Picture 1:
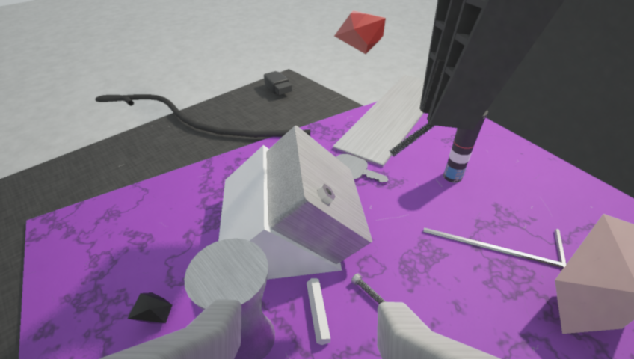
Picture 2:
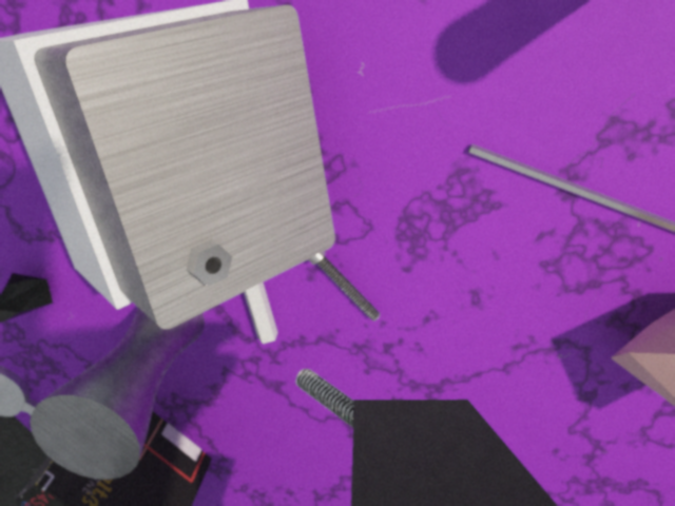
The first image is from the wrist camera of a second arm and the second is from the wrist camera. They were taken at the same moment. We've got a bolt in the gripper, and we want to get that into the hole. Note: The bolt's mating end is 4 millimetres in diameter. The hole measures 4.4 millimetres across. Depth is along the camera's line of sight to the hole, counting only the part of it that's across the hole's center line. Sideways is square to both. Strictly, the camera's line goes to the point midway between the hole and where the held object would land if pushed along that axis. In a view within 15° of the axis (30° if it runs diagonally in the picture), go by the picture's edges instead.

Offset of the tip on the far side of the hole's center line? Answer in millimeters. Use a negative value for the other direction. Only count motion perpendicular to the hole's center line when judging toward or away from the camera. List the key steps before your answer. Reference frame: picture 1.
Picture 1: tip at (391, 153), hole at (328, 191)
Picture 2: tip at (303, 377), hole at (213, 265)
Let g be the gap along the axis, d the offset away from picture 1's camera, and s the offset downward in picture 1
s ≈ 3.3 mm
In picture 1 it looks 32.3 mm out along the axis: 0.92 g + 0.38 d = 32.3
In picture 2 it looks 9.5 mm across the axis (down is positive): -0.98 d - 0.2 s = 9.5
Solving: g = 39.4 mm, d = -10.4 mm
Answer: -10.4
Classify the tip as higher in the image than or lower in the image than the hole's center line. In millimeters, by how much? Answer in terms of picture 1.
lower, 3.3 mm
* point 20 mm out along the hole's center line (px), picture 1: (358, 169)
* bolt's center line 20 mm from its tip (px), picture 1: (429, 125)
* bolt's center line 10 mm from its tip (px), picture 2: (336, 401)
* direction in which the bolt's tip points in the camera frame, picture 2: [-0.63, -0.26, 0.73]
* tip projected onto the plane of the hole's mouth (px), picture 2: (208, 308)
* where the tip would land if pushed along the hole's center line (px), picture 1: (326, 201)
